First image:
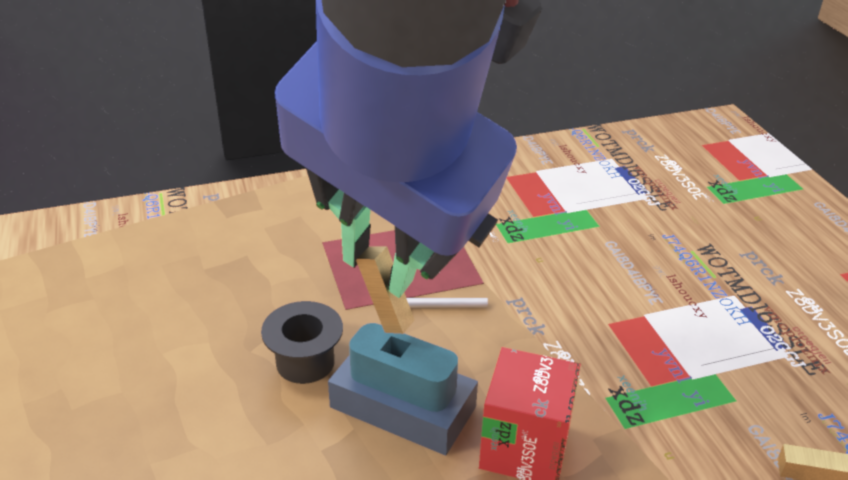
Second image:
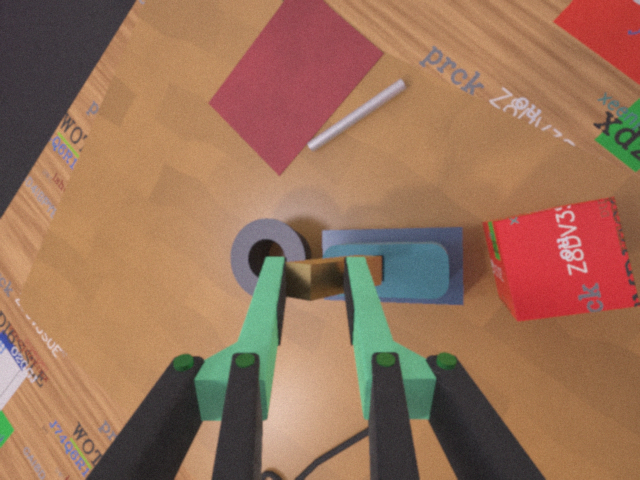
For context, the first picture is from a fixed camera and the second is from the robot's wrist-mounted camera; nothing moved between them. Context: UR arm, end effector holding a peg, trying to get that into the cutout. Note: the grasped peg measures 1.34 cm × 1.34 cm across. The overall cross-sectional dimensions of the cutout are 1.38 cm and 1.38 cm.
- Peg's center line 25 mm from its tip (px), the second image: [338, 274]
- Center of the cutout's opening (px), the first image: [395, 346]
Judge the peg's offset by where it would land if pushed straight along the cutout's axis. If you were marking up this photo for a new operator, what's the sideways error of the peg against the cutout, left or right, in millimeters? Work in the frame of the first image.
Right, 2.5 mm
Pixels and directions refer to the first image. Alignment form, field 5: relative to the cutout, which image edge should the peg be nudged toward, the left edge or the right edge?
Left edge
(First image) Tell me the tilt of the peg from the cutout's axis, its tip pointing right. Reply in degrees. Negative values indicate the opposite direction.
18
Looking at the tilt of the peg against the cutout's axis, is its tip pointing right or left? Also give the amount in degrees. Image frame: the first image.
18 deg right
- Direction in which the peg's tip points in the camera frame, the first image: [0.30, 0.85, 0.43]
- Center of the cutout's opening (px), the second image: [371, 268]
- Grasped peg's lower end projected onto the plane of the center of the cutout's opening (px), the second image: [375, 265]
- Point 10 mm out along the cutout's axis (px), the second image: [367, 270]
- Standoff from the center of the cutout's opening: 16.4 mm
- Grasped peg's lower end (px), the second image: [369, 269]
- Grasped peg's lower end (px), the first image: [399, 326]
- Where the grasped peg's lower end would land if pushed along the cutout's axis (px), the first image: [399, 346]
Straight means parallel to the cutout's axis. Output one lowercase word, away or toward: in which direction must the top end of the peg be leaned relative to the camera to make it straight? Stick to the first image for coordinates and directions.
toward
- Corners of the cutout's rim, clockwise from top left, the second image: [358, 255], [384, 255], [384, 281], [358, 281]
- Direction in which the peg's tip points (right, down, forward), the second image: [0.64, -0.03, 0.77]
